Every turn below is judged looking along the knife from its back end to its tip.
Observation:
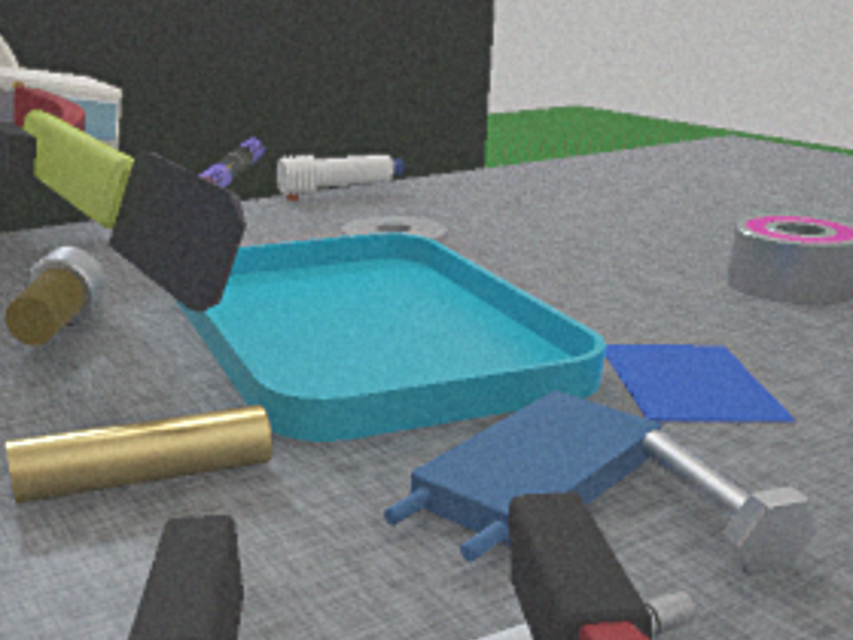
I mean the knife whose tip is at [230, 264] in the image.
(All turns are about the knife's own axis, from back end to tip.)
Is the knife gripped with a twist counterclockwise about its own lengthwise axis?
Yes

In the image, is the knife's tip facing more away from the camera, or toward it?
Toward
